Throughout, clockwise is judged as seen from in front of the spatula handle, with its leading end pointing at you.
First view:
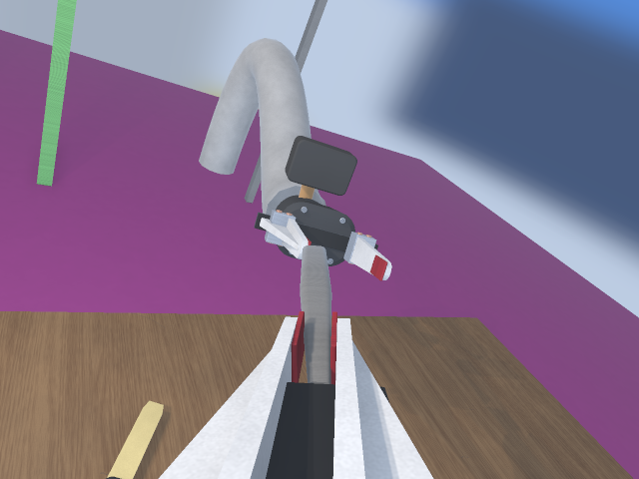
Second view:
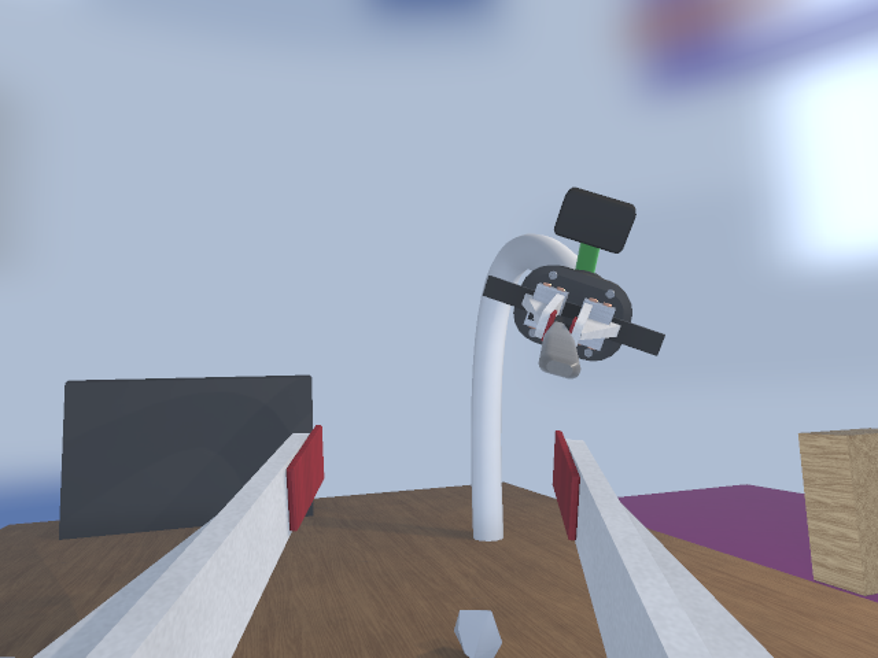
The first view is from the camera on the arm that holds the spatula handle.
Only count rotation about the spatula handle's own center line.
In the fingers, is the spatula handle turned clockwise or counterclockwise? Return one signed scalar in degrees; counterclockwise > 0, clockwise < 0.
+4.1

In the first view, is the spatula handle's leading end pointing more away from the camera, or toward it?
away
